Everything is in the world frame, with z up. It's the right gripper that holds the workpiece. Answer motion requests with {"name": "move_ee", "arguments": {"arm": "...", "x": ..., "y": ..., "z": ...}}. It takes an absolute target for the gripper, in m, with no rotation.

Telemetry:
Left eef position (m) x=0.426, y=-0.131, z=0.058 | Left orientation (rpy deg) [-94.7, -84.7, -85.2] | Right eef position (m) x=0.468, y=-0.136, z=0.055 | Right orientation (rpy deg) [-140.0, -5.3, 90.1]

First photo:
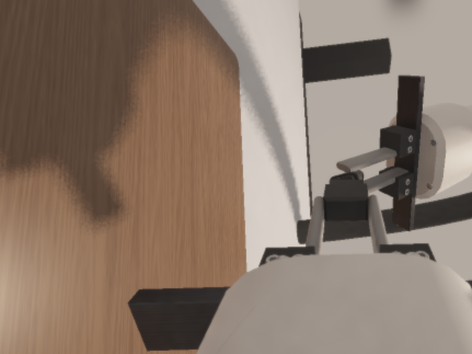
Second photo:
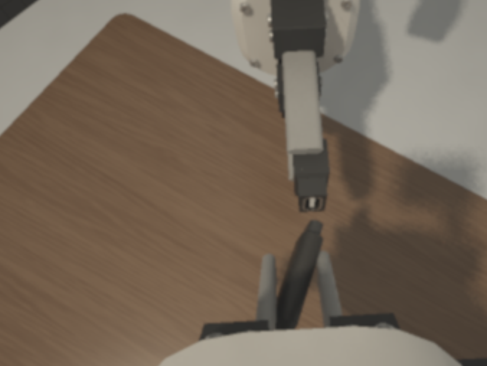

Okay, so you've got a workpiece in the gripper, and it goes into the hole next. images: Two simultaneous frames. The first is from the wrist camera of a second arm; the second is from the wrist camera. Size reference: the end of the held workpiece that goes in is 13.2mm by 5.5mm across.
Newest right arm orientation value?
[-140.0, -5.3, 90.1]
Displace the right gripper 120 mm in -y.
{"name": "move_ee", "arguments": {"arm": "right", "x": 0.468, "y": -0.256, "z": 0.055}}
